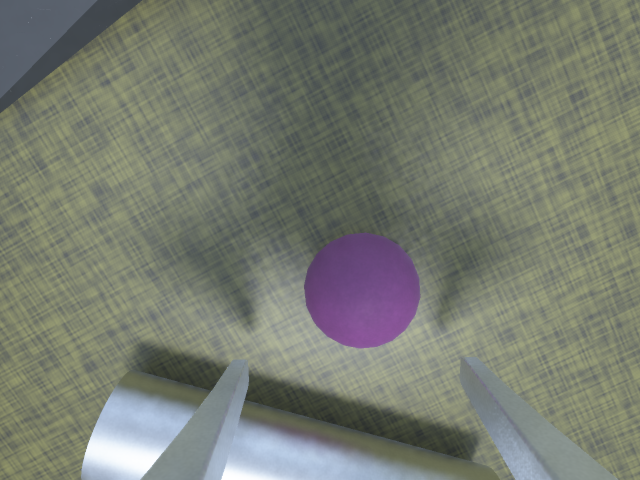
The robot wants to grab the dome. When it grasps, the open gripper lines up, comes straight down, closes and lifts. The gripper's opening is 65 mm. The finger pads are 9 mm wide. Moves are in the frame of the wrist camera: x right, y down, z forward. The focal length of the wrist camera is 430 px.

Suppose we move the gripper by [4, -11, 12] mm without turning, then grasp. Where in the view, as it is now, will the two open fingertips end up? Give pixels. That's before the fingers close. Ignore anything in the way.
[264, 327] and [459, 325]

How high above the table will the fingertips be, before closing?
13 mm

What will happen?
It slips out of the fingers as they lift.
